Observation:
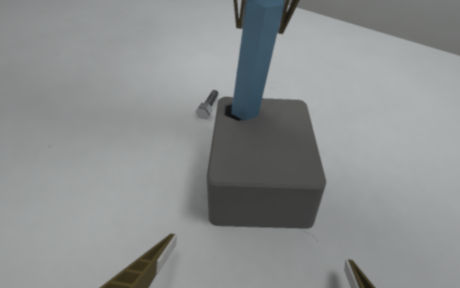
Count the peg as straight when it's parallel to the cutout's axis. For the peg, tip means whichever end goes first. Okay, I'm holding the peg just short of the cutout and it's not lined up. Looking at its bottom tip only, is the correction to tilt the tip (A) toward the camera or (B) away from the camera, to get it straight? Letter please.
A
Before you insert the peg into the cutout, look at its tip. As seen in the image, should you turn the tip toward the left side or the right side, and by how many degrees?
The right side, 5 degrees
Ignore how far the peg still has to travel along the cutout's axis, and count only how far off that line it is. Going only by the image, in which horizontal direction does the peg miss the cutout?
Rightward
